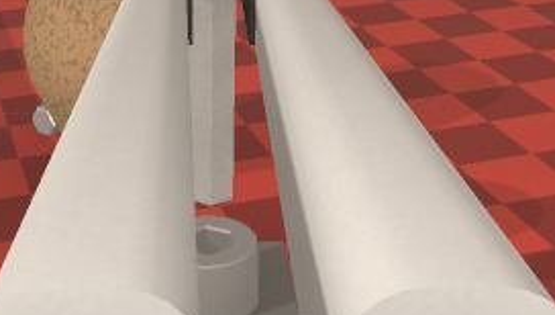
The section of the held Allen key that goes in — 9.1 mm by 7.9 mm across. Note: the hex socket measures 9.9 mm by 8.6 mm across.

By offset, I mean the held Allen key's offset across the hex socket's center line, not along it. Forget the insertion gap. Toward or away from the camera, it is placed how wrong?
Too much toward the camera
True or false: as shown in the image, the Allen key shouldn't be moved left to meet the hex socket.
False
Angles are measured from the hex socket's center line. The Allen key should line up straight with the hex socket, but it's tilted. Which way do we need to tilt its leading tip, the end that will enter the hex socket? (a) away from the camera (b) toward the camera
b
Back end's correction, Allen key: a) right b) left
b
